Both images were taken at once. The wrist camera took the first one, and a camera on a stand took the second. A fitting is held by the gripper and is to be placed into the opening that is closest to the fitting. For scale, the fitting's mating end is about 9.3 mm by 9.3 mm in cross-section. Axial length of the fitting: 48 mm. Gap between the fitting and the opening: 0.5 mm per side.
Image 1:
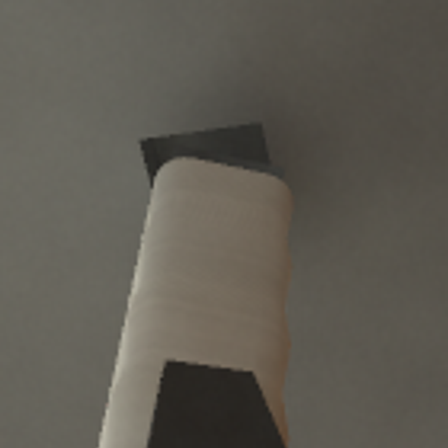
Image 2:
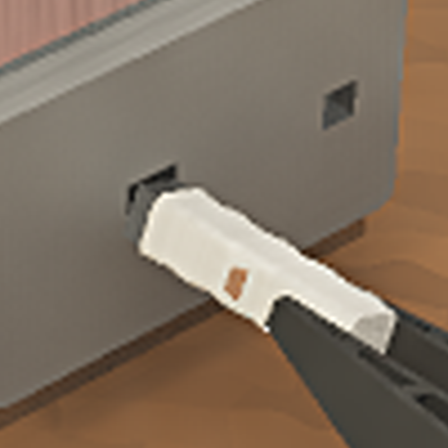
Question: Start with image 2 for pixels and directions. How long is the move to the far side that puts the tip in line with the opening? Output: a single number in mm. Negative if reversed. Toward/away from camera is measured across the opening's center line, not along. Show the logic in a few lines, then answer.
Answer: Image 2: tip at (148, 206), opening at (152, 200)
Image 1: tip at (218, 201), opening at (212, 182)
Let g be the gap along the axis, d the offset away from image 2's camera, and s the offset downward in image 2
s ≈ 1.3 mm
In image 2 it looks 0.1 mm out along the axis: 0.8 g + 0.6 d = 0.1
In image 1 it looks 1.5 mm out along the axis: 0.57 g - 0.69 d + 0.45 s = 1.5
Solving: g = 0.7 mm, d = -0.8 mm
Answer: 0.8
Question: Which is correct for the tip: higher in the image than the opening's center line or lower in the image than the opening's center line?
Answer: lower
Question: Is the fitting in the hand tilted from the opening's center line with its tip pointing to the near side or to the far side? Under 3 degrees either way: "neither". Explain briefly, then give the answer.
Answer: If it were straight, the fitting would be seen about 53° from end-on
It's seen about 57° from end-on
Its back end leans 57 - 53 = 4° to the far side, so its tip points to the near side
Answer: near side
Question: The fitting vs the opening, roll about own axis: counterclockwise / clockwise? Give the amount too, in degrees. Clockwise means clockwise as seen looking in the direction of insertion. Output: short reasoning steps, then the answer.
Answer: Across its tip, its midline runs from (140, 231) to (155, 182)
Matched to the opening, that would run from (147, 228) to (148, 185)
So it's rolled about 22° clockwise
Answer: 22 degrees clockwise
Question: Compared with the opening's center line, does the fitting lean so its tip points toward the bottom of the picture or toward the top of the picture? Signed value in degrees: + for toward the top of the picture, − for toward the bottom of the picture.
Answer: -4
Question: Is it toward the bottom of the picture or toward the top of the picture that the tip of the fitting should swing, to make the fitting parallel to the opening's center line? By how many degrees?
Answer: 4 degrees up
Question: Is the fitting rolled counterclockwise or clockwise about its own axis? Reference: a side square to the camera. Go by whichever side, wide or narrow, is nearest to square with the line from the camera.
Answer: counterclockwise
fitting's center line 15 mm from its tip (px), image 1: (206, 303)
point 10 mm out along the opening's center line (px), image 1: (204, 256)
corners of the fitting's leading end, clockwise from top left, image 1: (176, 144), (281, 167), (259, 256), (157, 234)
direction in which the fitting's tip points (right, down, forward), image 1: [0.10, -0.35, 0.93]
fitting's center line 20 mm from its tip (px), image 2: (237, 262)
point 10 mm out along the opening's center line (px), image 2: (192, 229)
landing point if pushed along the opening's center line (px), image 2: (145, 204)
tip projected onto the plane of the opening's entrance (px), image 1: (218, 197)
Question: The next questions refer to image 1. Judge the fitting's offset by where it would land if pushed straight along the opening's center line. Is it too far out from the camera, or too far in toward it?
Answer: Too far out from the camera, 1.4 mm.
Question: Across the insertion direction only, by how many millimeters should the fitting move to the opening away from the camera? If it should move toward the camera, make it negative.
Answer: -1.4 mm
